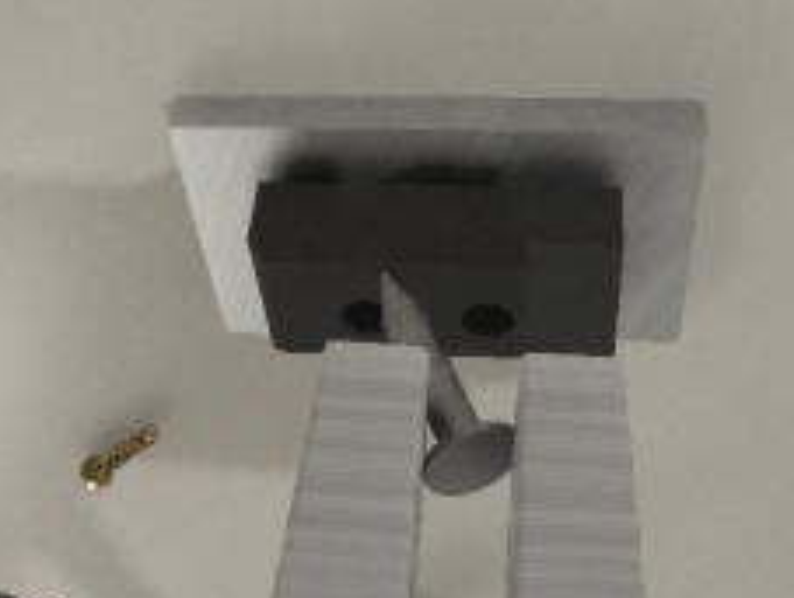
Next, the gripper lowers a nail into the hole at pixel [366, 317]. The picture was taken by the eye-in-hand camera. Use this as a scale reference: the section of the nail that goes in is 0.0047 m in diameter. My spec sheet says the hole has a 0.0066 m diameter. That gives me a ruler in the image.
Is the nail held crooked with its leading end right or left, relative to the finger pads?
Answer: Left
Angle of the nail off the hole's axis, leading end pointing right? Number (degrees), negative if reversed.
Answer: -24
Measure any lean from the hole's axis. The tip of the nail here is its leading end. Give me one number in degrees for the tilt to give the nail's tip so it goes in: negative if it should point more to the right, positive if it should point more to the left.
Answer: -24°
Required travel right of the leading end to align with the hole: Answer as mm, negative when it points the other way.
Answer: -1.2
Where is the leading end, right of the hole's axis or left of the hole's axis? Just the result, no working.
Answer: Right
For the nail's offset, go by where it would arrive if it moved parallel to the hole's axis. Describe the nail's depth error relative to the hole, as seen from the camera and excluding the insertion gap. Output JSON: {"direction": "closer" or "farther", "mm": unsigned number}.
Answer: {"direction": "closer", "mm": 15.4}
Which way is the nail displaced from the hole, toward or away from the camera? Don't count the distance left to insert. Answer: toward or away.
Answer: toward
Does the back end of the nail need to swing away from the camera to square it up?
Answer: Yes
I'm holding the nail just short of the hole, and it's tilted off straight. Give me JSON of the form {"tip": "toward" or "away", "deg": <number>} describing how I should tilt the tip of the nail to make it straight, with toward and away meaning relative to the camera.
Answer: {"tip": "toward", "deg": 8}
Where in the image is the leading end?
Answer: x=382, y=274
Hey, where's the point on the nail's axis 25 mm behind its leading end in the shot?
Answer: x=467, y=449
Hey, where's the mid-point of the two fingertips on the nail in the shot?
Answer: x=471, y=403
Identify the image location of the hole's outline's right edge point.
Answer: x=393, y=321
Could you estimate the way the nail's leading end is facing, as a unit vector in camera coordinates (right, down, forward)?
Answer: [-0.38, -0.67, 0.64]
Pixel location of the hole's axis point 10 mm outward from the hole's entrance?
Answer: x=358, y=387
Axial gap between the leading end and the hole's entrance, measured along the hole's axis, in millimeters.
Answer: 5.1 mm
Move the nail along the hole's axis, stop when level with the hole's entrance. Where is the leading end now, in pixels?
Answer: x=387, y=238
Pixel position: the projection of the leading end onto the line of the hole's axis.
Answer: x=362, y=352
